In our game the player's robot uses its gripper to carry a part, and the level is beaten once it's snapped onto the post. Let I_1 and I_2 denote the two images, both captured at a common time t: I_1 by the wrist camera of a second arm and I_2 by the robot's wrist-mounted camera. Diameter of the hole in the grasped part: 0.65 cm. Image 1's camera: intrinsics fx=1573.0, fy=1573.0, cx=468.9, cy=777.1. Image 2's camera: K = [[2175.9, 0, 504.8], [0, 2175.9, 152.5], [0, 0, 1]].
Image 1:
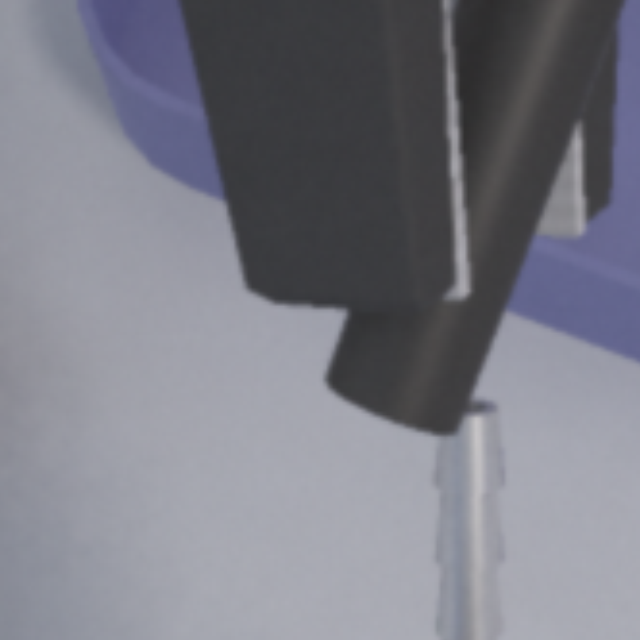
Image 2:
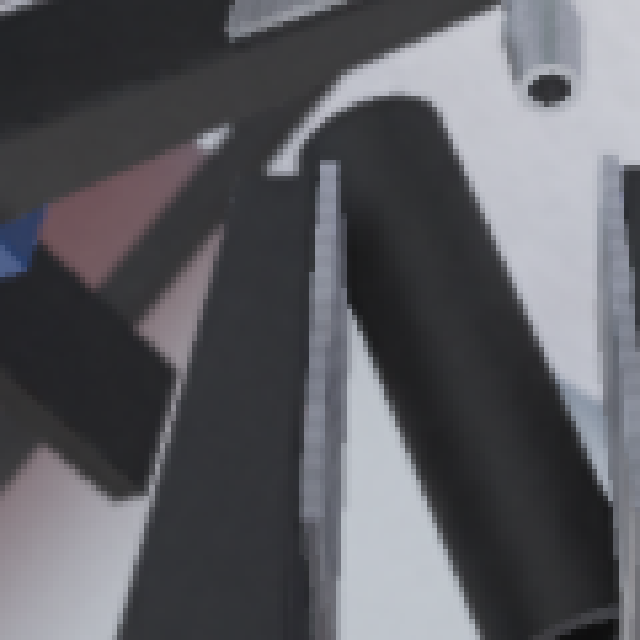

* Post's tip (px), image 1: (469,407)
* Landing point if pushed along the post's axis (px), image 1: (391,453)
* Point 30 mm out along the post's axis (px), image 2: (593,413)
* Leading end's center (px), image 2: (367,138)
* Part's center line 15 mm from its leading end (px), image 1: (463,212)
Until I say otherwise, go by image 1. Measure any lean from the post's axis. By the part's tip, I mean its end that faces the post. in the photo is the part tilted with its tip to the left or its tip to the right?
left
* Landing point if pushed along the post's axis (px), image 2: (366,105)
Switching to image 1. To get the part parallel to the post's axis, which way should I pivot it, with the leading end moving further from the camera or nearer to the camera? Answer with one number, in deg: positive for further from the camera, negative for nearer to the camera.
+7
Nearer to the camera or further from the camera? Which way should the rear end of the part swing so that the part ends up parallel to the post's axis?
Nearer
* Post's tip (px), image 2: (549,89)
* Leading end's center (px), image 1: (390,408)
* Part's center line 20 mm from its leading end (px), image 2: (467,382)
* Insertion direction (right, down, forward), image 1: [0.00, 0.86, 0.51]
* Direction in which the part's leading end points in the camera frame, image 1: [-0.37, 0.86, 0.36]
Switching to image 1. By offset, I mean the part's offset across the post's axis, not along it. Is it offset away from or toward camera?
Toward
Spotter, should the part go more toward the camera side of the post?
No
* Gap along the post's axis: 4 mm
